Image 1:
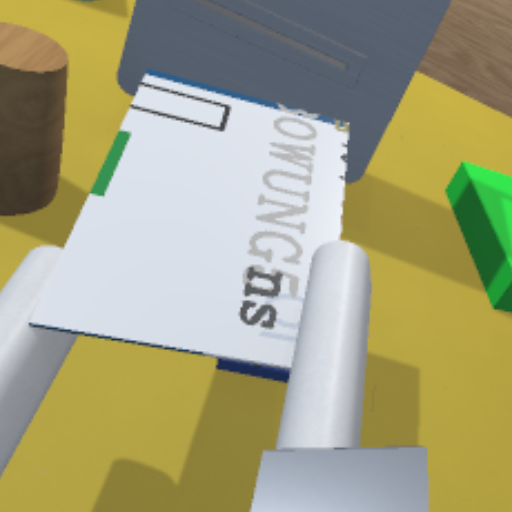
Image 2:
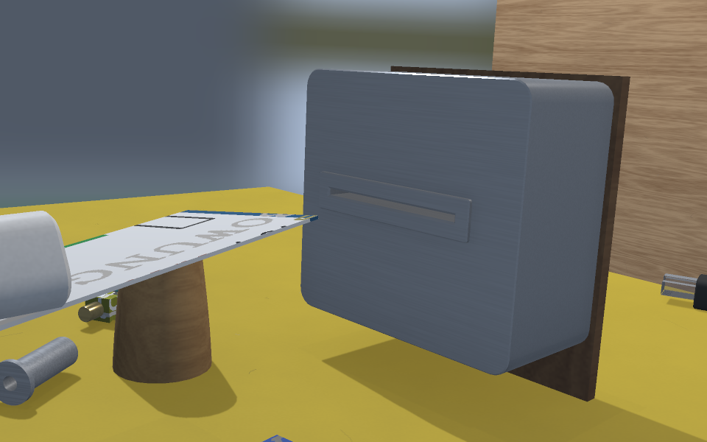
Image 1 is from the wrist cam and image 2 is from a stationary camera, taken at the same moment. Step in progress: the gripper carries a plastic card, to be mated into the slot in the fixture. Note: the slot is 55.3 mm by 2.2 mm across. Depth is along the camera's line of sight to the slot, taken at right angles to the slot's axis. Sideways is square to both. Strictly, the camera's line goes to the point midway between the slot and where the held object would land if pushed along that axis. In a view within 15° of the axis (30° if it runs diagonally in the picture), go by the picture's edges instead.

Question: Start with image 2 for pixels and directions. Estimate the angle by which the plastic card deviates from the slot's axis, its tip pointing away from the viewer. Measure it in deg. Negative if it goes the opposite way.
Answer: +3

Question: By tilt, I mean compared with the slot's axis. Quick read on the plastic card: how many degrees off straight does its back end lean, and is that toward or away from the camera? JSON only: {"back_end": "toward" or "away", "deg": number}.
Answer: {"back_end": "toward", "deg": 3}

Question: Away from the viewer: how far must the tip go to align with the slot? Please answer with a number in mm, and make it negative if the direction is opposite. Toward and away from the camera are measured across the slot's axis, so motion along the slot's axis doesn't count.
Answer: +3.6

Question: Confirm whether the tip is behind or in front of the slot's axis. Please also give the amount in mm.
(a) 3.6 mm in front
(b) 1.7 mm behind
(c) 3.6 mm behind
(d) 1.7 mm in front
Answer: a

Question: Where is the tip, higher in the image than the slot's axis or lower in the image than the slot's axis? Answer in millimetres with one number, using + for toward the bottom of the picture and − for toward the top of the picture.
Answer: -2.1

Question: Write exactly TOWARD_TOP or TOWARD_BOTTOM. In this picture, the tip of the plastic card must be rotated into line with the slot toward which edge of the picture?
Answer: TOWARD_BOTTOM

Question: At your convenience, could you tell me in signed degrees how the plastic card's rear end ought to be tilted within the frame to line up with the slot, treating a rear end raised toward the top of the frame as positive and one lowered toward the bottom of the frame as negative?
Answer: +9°

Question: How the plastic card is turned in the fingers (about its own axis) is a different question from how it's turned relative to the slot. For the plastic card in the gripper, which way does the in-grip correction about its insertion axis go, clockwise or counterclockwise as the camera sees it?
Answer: counterclockwise

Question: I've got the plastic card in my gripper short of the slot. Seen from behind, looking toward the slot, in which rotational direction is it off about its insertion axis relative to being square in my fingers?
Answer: Clockwise

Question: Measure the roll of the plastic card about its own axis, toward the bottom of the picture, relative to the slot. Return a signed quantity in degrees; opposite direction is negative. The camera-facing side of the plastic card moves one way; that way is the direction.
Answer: -7

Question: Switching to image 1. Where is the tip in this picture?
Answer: (252, 97)

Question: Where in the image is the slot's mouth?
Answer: (270, 33)

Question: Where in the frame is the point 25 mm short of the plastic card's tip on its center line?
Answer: (238, 153)

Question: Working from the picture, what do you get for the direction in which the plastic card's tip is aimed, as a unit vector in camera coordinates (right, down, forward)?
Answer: [-0.04, -0.71, 0.71]

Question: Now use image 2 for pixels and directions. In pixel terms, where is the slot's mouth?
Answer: (386, 204)

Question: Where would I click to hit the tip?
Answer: (247, 213)

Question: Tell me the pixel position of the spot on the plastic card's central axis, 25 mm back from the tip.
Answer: (170, 238)

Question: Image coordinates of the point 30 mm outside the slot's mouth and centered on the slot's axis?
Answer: (315, 213)

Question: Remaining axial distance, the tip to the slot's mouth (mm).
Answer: 56.5 mm

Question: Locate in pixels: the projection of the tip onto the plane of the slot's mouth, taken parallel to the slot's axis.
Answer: (393, 196)

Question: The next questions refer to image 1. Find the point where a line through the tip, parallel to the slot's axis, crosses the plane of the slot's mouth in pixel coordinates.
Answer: (281, 29)
